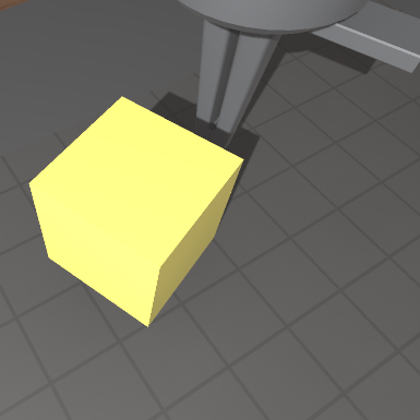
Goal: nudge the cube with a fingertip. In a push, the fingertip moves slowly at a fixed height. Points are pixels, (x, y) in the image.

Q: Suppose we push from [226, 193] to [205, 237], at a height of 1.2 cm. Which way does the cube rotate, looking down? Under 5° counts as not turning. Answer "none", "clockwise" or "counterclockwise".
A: clockwise

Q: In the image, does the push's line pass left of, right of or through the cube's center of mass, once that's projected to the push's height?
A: Right of it

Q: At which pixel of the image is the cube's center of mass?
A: [135, 214]

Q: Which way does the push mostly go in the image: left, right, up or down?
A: down
